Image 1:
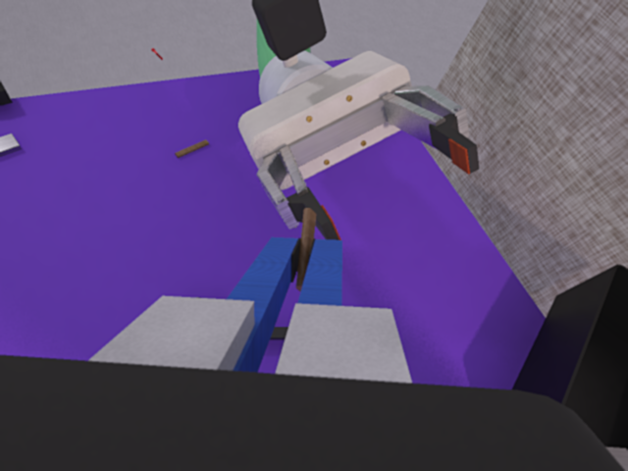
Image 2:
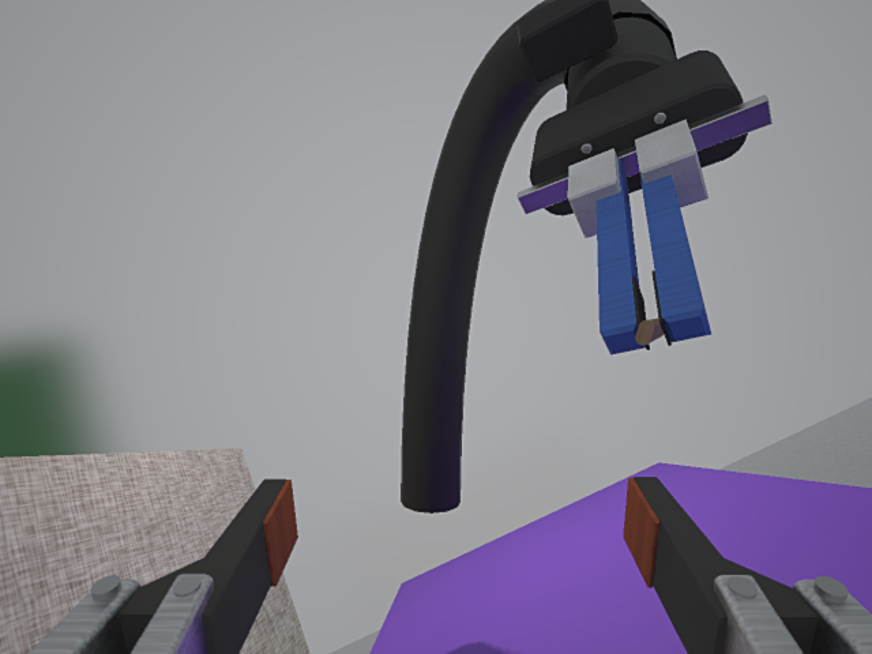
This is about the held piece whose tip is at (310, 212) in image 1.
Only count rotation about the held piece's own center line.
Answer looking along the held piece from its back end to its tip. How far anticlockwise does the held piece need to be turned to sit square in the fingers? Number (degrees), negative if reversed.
-30
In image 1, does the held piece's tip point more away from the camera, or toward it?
away
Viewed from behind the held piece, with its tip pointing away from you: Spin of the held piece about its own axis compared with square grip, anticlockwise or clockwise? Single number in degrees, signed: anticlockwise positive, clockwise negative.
30
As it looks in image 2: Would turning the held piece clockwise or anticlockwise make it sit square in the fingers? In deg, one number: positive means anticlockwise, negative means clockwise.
30
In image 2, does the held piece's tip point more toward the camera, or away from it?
toward
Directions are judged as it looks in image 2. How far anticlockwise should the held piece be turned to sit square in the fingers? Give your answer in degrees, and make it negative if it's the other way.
30
